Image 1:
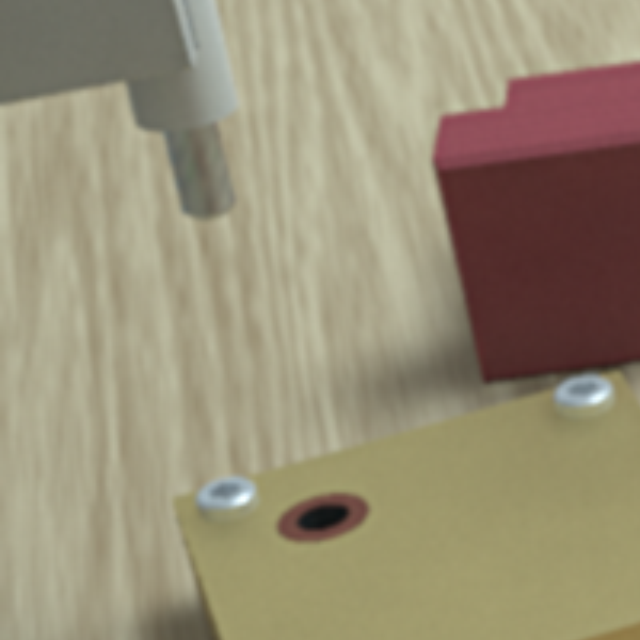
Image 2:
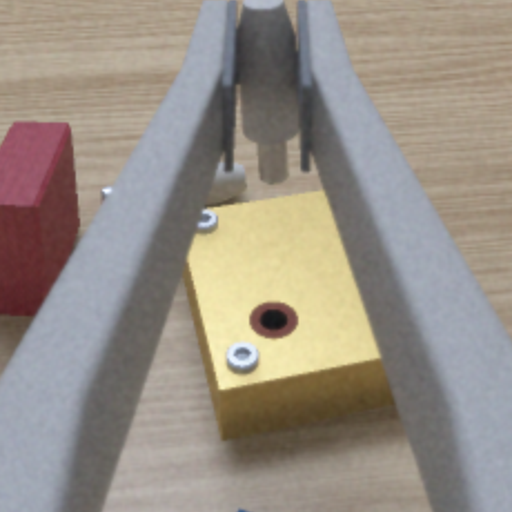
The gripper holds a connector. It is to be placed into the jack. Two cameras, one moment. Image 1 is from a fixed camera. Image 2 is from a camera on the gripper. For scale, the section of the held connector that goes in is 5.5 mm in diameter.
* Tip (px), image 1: (210, 212)
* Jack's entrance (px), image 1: (323, 517)
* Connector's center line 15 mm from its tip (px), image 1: (177, 74)
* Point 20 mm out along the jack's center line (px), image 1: (280, 355)
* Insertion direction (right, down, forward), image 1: [0.12, 0.85, 0.52]
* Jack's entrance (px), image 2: (273, 319)
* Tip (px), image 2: (274, 178)
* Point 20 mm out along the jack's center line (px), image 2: (273, 241)
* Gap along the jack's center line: 37 mm
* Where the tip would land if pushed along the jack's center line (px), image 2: (273, 331)
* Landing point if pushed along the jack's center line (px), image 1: (293, 522)
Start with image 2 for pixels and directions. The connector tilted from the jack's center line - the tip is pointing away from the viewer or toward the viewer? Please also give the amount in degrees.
Toward, 1.1°
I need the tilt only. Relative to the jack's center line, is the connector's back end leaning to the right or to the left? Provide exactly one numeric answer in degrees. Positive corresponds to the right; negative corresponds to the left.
-3.0
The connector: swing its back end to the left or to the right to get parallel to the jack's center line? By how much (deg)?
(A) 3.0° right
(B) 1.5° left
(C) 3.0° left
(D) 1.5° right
A
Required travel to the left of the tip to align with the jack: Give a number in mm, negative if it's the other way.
0
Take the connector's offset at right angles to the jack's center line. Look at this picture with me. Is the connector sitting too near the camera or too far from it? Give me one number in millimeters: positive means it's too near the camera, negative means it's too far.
+3 mm
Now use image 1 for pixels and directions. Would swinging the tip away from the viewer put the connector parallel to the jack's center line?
Yes
